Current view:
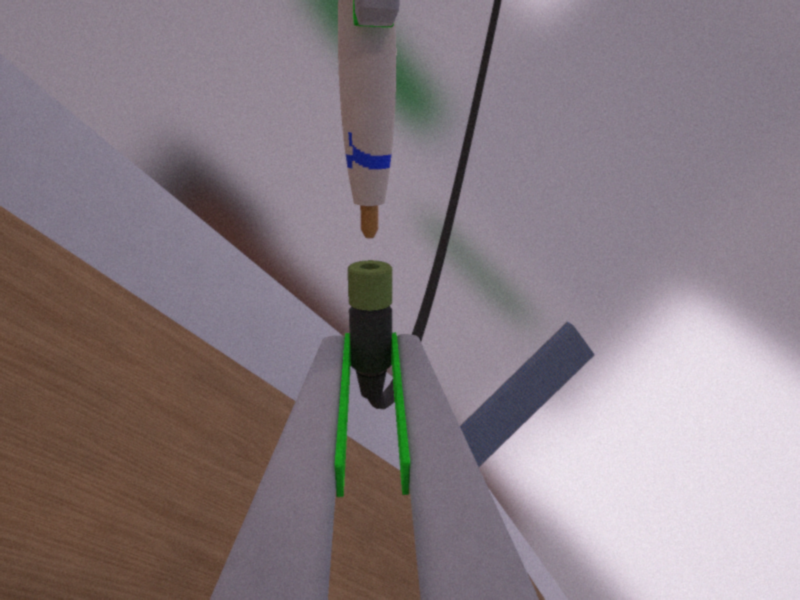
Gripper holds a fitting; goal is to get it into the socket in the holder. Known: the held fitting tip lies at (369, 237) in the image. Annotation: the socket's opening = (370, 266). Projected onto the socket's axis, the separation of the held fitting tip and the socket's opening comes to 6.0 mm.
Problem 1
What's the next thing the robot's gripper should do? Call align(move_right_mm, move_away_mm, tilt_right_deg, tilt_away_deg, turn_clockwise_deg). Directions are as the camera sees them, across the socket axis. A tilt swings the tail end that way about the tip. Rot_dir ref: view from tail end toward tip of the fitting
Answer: align(0.0, 0.0, 0, 0, 0)
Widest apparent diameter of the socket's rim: 20 px
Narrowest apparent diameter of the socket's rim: 6 px
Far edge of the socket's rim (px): (369, 263)
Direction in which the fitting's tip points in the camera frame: [-0.01, 0.93, 0.36]
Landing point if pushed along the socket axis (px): (370, 266)
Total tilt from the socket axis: 0 degrees
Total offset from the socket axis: 0.0 mm
